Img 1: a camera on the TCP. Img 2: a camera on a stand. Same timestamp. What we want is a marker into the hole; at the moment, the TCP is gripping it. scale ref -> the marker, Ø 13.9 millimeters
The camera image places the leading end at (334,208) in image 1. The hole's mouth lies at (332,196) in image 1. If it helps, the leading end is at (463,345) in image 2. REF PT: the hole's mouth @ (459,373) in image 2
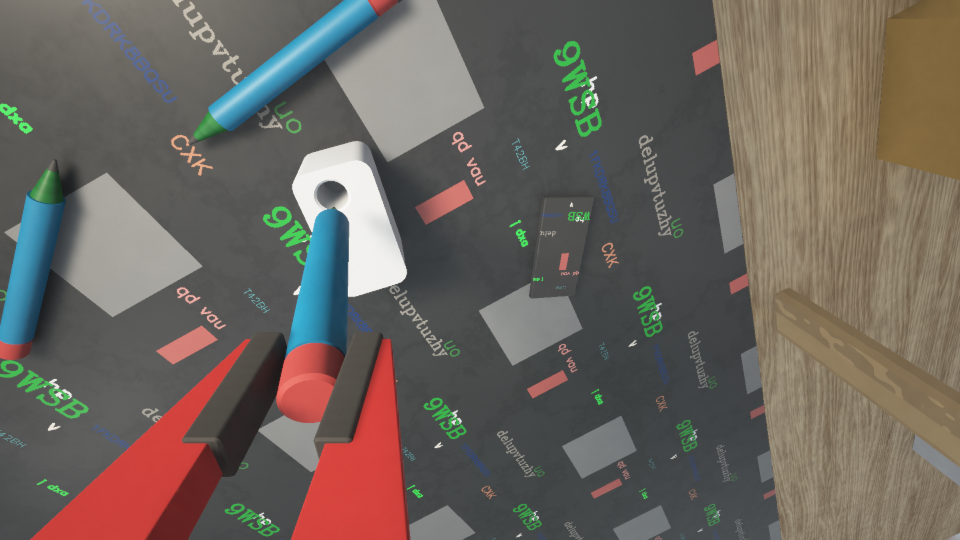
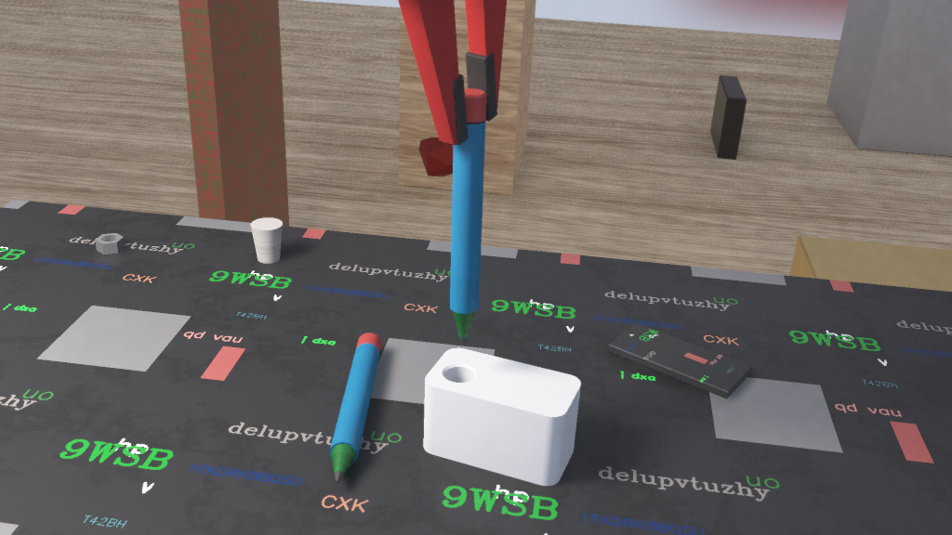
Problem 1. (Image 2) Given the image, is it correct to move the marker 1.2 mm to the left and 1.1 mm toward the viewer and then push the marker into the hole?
Not yet. Swing the marker's back end 2 degrees toward the viewer, pivoting on its leading end. Then make that move, and guide it straight in.
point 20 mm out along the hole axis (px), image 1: (329,211)
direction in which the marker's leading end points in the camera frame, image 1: [-0.24, -0.45, 0.86]
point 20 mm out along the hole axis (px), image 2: (461,338)
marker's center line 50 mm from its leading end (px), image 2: (466,250)
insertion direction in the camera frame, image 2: [-0.04, 0.89, 0.45]
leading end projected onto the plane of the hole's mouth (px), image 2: (462,371)
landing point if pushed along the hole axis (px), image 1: (335,197)
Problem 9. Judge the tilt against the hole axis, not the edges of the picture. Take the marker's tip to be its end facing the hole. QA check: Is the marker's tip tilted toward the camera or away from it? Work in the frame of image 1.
The tip is tilted 2° away from the camera.
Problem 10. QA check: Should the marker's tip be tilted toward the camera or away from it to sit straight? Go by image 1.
The tip should be tilted 2° toward the camera.
